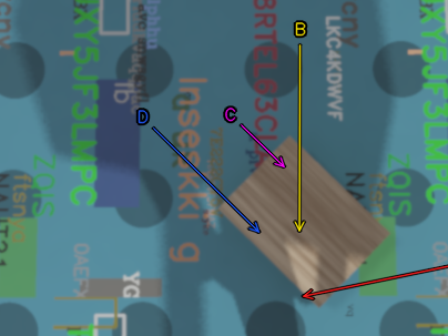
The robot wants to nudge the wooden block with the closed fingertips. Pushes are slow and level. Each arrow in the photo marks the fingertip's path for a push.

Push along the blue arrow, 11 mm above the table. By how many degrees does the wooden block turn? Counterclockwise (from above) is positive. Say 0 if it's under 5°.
31
